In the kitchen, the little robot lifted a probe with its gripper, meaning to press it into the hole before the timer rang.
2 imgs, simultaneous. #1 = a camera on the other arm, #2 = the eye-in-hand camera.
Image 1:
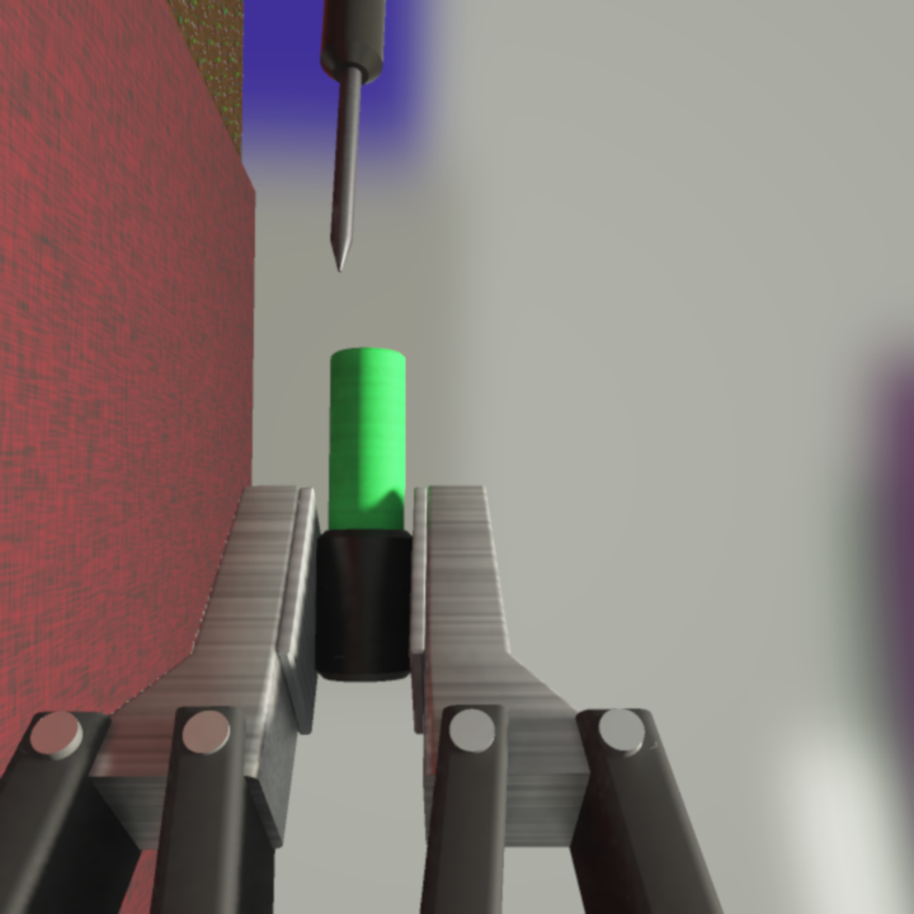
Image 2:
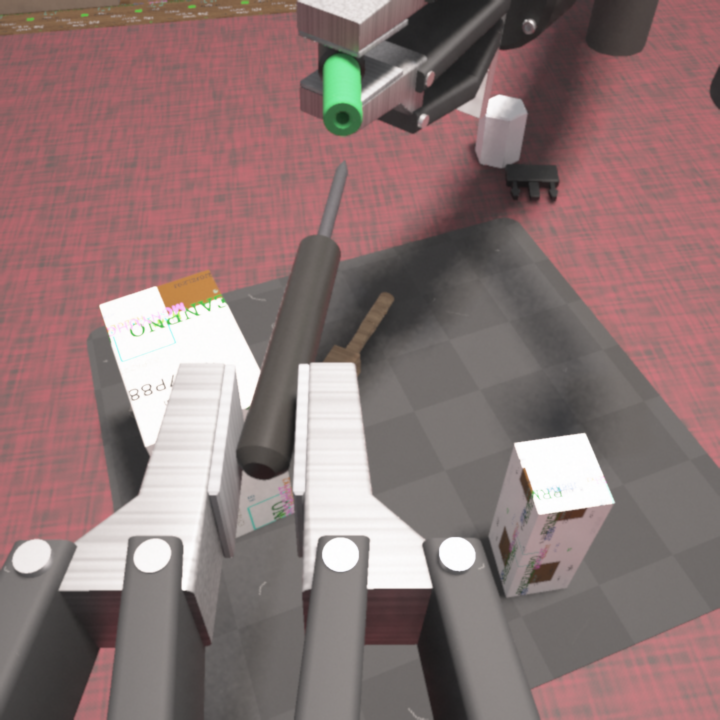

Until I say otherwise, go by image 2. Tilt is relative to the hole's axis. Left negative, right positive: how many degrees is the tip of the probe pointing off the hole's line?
10°
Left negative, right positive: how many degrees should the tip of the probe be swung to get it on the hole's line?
-10°
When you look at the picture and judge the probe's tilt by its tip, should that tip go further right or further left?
The tip should go further left.
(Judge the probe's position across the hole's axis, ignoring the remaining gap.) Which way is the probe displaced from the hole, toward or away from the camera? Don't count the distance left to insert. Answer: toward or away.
away
